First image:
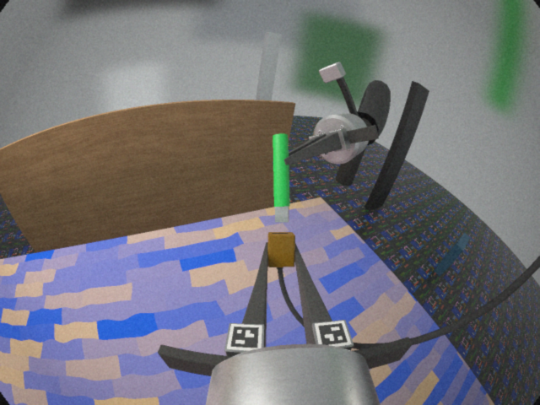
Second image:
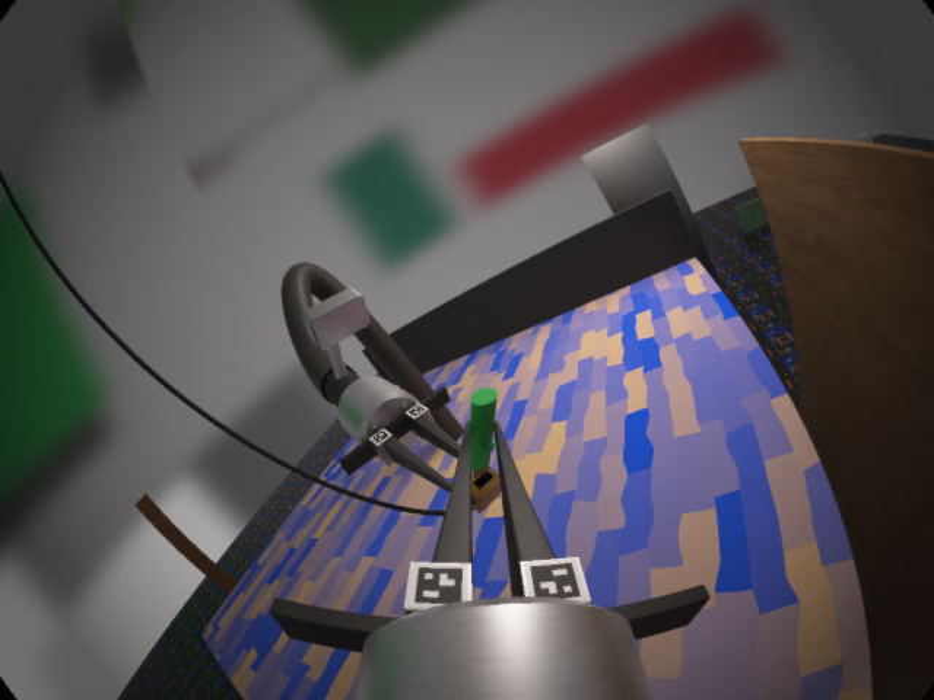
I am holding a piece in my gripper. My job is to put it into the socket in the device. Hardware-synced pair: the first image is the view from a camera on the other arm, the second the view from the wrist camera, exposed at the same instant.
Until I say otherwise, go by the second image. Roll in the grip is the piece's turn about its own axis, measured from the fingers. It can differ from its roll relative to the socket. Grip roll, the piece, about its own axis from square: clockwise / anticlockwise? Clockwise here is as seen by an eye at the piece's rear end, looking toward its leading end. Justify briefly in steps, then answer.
Across its leading end, its midline runs from (471, 476) to (486, 468)
Square in the fingers, that would run from (470, 472) to (487, 472)
So it's rolled about 31° anticlockwise
Final answer: Anticlockwise
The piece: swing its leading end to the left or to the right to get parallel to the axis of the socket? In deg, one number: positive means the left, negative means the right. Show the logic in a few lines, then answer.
Leading end at (479, 472)
50 mm back along its center line: (482, 429)
If it were straight, that would be at (481, 430)
The difference has a component of 1.0 px to the right
At about 1.9 px/mm, that's 1.0 / 1.9 = 0.5 mm
Its rear end leans asin(0.5 / 50) = 1° that way, so its leading end points to the left
Final answer: -1
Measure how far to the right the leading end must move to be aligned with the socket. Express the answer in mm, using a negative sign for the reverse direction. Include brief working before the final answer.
Leading end at (479, 472), socket at (483, 479)
Gap along the axis ≈ 10.0 mm
Pushed straight in, it lands at (478, 479)
Its miss has a component of 4.5 px to the left
Scale that way ≈ 1.51 px/mm
Offset = 4.5 / 1.51 = 3.0 mm
Final answer: 3.0
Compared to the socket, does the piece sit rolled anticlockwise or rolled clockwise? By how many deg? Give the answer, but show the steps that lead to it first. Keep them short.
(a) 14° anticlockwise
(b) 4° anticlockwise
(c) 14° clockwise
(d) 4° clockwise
Across its leading end, its midline runs from (471, 476) to (486, 468)
Matched to the socket, that would run from (473, 478) to (485, 467)
So it's rolled about 14° clockwise
Final answer: c
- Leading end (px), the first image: (282, 222)
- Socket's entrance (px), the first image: (280, 233)
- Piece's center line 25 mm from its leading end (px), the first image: (281, 193)
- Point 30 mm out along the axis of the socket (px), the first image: (280, 199)
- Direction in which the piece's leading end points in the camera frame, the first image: [0.02, 1.00, -0.03]
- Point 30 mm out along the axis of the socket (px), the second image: (484, 458)
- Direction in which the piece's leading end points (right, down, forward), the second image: [-0.01, 0.73, 0.68]
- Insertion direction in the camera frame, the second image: [0.00, 0.72, 0.69]
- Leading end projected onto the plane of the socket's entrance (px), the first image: (282, 233)
